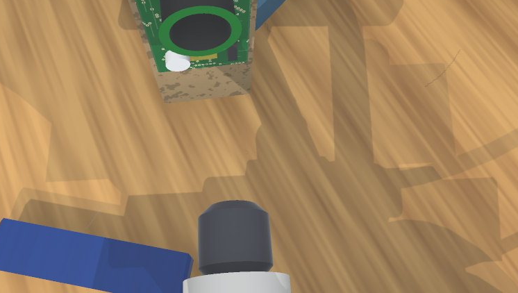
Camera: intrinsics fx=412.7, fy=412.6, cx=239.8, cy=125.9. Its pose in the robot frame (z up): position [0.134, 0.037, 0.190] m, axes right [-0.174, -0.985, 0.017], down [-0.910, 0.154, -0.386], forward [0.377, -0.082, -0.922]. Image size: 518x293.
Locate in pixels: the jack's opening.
[200, 33]
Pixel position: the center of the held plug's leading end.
[233, 207]
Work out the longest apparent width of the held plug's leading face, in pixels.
49 px
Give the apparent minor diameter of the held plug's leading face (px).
14 px
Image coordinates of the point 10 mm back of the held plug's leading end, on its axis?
[235, 257]
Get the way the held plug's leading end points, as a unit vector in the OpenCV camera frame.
[-0.05, -0.89, 0.46]
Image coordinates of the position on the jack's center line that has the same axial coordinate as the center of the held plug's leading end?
[222, 206]
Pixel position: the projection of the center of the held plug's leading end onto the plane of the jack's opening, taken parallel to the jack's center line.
[210, 37]
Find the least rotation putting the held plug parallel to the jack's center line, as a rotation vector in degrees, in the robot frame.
[0, -5, 5]
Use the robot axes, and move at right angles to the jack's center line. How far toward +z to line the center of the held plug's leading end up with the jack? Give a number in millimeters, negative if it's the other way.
2.1
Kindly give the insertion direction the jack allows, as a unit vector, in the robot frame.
[1.00, -0.03, 0.00]
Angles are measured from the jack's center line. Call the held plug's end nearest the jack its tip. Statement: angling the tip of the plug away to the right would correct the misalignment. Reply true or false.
false
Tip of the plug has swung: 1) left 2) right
2
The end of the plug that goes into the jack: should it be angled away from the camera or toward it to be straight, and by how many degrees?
Toward the camera, 5°
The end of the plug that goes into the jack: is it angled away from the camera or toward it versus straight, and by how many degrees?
Away from the camera, 5°
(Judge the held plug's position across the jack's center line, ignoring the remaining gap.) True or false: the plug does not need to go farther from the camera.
True
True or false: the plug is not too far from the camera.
False
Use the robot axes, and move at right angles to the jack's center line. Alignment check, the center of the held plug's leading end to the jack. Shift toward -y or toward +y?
+y
